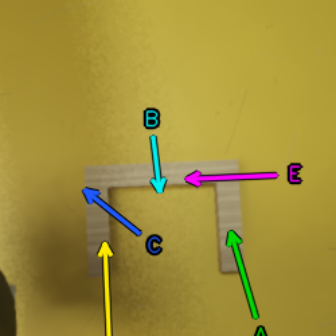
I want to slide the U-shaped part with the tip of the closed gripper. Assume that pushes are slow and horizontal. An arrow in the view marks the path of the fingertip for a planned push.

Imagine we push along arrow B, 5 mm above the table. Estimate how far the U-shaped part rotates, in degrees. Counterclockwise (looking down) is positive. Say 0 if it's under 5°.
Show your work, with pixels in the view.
The push goes from (153, 137) to (159, 190).
In the view, it goes mostly down.
The center of mass is at (162, 204).
The push's line passes through the center of mass.
Pushing down, through the center of mass, slides it with almost no turn.
Answer: 0
